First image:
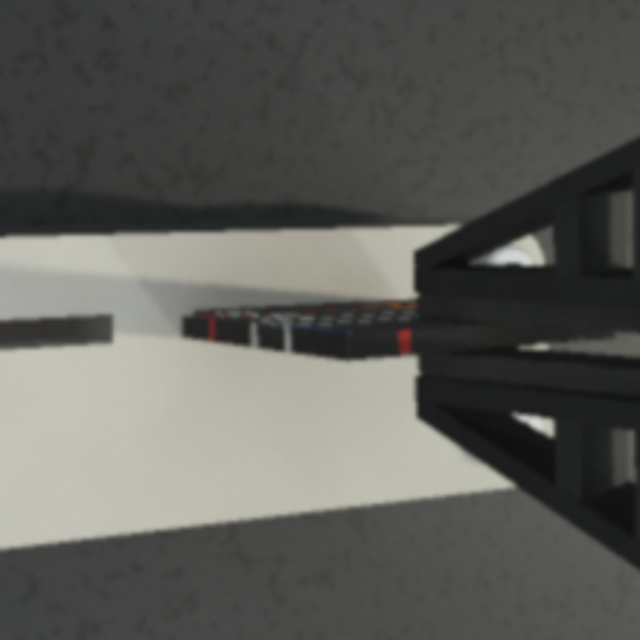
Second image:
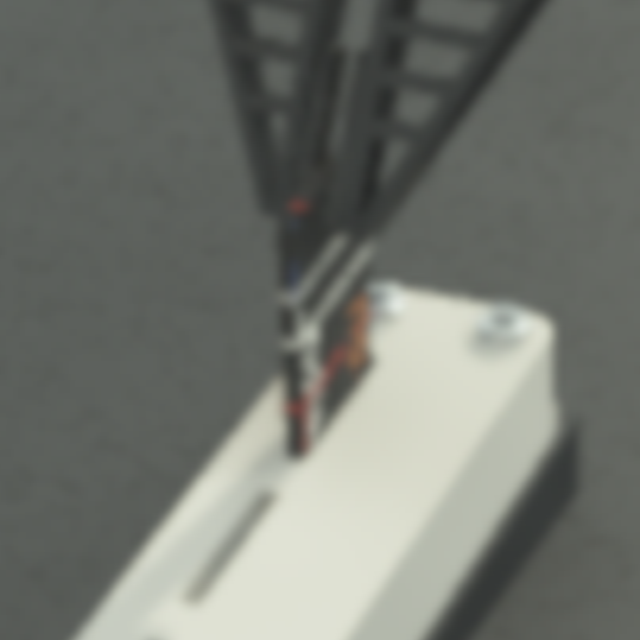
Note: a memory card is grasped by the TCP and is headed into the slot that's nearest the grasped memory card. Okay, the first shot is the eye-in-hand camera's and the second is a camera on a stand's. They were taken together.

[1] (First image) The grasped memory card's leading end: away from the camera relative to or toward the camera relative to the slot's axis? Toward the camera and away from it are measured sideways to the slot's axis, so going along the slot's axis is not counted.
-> Toward
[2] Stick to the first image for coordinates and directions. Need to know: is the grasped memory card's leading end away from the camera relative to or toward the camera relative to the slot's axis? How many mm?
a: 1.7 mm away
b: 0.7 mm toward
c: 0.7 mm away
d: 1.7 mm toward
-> d
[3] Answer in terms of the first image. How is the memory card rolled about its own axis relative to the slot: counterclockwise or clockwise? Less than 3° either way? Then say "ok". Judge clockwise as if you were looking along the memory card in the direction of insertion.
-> ok
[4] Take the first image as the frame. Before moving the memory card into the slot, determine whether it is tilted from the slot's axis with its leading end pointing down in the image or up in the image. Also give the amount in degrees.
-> Up, 1°
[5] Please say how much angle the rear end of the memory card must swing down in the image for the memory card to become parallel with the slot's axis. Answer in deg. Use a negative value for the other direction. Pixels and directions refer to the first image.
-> -1
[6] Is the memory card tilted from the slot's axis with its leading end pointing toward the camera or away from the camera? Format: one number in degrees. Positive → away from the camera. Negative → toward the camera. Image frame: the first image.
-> 0
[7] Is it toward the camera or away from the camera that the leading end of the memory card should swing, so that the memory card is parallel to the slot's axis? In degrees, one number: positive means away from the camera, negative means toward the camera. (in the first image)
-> 0
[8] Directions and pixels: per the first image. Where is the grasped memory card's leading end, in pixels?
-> x=295, y=318
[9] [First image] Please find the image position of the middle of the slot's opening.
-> x=310, y=317
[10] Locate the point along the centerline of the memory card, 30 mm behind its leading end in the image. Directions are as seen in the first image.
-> x=473, y=334
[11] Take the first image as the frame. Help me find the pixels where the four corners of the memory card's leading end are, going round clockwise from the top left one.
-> x=180, y=315, x=402, y=300, x=403, y=321, x=181, y=338
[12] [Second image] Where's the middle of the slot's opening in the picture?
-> x=334, y=405
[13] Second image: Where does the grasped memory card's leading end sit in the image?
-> x=329, y=410
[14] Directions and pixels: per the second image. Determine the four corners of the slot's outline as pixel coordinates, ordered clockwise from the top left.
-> x=361, y=353, x=382, y=357, x=307, y=459, x=285, y=454
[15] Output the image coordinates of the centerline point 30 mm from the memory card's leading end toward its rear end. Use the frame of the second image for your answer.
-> x=322, y=191
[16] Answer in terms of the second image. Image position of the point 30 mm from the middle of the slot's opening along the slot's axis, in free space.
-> x=324, y=185
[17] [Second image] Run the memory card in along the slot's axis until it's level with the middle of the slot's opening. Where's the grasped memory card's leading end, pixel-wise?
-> x=329, y=412
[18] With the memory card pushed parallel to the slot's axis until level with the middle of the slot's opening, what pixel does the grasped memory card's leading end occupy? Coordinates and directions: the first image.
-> x=294, y=318
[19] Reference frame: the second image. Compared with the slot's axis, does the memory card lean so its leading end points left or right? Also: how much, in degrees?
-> Left, 1°
